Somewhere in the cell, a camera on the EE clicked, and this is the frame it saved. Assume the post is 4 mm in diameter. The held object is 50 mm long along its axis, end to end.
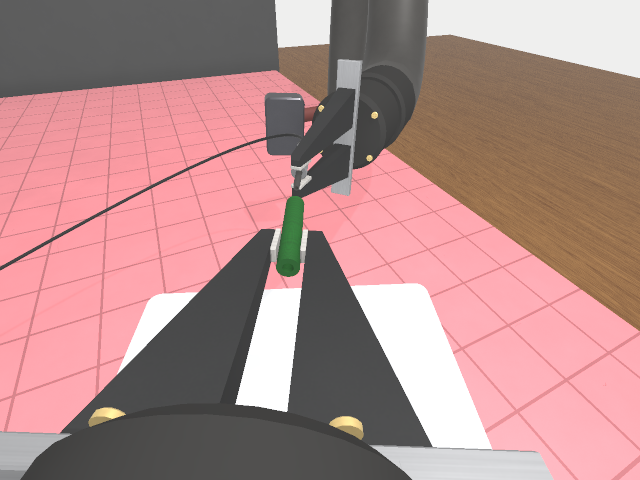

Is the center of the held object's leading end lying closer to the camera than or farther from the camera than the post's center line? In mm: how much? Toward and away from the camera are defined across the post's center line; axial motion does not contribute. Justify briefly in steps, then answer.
Leading end at (295, 203), post at (296, 187)
Gap along the axis ≈ 18.7 mm
Pushed straight on, it lands at (298, 187)
Its miss has a component of 1.0 px closer to the camera
Scale that way ≈ 1.63 px/mm
Offset = 1.0 / 1.63 = 0.6 mm
Answer: 0.6 mm closer
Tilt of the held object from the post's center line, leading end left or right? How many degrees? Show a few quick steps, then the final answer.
Leading end at (295, 203)
30 mm back along its center line: (291, 237)
If it were straight, that would be at (289, 237)
The difference has a component of 2.1 px right
At about 2.33 px/mm, that's 2.1 / 2.33 = 0.9 mm
Its rear end leans asin(0.9 / 30) = 2° that way, so its leading end points left
Answer: 2 degrees left
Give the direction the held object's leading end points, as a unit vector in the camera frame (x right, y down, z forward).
[-0.01, -0.59, 0.81]
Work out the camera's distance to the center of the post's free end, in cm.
18.0 cm
